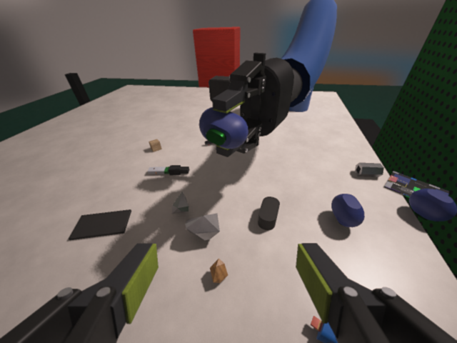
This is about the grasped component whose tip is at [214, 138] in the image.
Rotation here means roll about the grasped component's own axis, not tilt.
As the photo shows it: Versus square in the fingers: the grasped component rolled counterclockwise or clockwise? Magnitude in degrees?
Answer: clockwise, 19.8 degrees

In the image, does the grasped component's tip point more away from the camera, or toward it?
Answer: toward

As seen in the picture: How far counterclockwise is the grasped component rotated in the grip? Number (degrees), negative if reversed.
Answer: -19.8

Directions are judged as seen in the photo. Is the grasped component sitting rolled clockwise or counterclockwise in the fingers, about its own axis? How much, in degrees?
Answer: clockwise, 19.8 degrees

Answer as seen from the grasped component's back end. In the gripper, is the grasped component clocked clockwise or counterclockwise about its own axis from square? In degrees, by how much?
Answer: counterclockwise, 19.8 degrees
